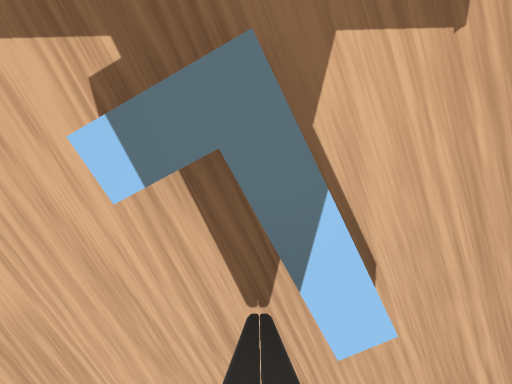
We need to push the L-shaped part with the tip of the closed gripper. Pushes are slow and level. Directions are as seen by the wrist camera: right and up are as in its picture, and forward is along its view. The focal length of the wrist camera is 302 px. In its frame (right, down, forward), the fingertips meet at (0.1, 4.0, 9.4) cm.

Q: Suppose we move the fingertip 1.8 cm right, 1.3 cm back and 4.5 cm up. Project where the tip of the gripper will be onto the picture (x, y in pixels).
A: (328, 173)

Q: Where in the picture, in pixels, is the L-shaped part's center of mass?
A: (263, 193)

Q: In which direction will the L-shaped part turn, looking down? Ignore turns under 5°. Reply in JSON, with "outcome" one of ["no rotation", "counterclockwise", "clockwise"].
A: {"outcome": "counterclockwise"}

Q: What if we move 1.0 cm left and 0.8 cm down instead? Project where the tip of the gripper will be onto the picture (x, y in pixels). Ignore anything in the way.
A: (228, 345)
